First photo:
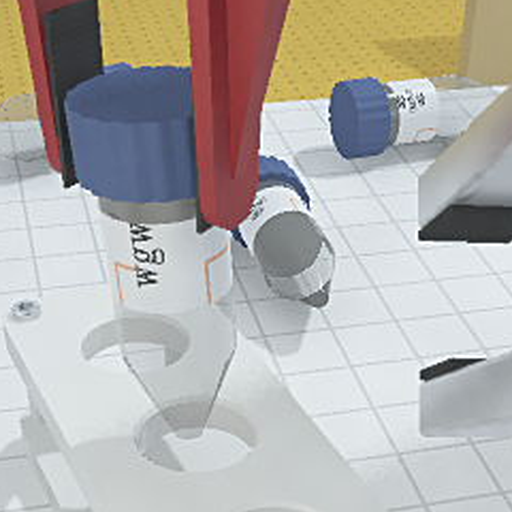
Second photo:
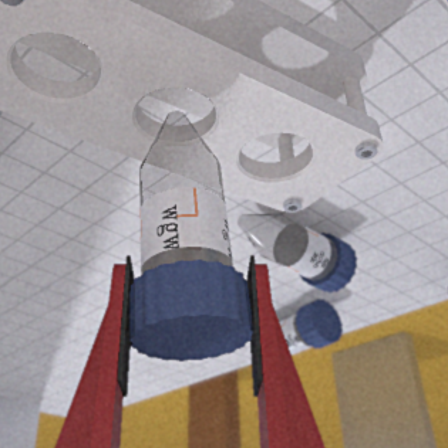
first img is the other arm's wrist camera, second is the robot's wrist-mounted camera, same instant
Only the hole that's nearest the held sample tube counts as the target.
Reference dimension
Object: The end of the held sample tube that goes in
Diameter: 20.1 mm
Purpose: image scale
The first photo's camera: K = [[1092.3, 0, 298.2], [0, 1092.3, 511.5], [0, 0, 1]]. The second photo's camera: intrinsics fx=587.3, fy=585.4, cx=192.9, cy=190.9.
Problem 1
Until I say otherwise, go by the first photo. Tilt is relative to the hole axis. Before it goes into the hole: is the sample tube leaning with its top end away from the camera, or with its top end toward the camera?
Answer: away

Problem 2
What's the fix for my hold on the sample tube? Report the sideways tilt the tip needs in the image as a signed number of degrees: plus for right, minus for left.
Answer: -3°

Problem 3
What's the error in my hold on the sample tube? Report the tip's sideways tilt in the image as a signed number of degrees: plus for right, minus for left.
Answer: 3°

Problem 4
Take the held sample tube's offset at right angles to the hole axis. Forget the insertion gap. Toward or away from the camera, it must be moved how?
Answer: Away from the camera

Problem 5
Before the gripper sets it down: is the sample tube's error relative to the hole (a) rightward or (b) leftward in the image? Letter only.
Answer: b
